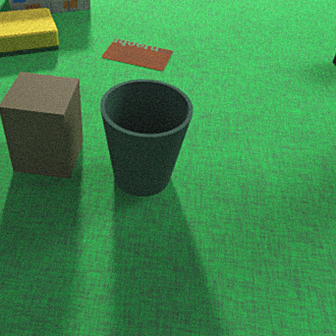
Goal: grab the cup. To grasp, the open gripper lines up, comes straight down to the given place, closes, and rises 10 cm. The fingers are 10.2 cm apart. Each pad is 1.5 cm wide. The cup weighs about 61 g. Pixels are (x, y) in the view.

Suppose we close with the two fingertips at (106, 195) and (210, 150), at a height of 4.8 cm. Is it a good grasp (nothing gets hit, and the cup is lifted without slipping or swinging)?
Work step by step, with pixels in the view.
Way in: clear.
The fingers overlap it by 3.7 cm from their tips.
They only catch its edge, so the first finger pushes it aside.
Answer: No
